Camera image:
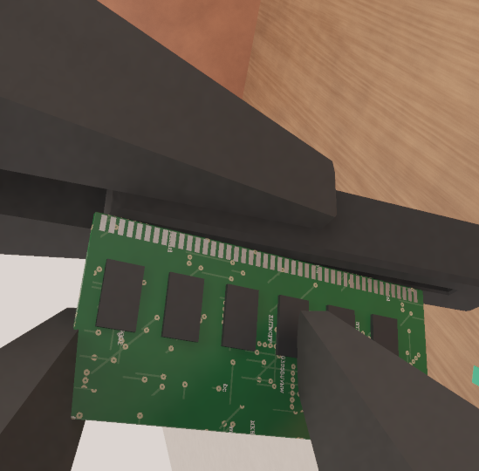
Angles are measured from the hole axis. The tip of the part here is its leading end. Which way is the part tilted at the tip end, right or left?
Right
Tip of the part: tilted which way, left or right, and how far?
7° to the right
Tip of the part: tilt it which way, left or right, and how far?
7° to the left
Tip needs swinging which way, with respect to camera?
Away from the camera.
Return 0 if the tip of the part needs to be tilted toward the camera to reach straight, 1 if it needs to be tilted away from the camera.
1
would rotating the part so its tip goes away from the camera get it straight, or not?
yes
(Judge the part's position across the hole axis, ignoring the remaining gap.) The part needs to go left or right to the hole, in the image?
Right
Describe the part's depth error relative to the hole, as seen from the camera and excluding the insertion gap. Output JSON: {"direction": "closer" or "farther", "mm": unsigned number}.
{"direction": "closer", "mm": 6.6}
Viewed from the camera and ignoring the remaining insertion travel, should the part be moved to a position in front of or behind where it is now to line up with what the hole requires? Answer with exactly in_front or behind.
behind
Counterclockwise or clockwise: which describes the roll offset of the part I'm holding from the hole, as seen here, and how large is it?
Clockwise, 5°.
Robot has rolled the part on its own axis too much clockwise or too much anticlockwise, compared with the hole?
clockwise
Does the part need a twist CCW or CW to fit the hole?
It needs a 5° twist CCW.
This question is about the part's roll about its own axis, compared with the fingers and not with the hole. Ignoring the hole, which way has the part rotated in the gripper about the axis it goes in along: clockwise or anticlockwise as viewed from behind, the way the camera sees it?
clockwise
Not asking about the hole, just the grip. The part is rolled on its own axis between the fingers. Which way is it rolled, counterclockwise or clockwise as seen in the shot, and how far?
Clockwise, 24°
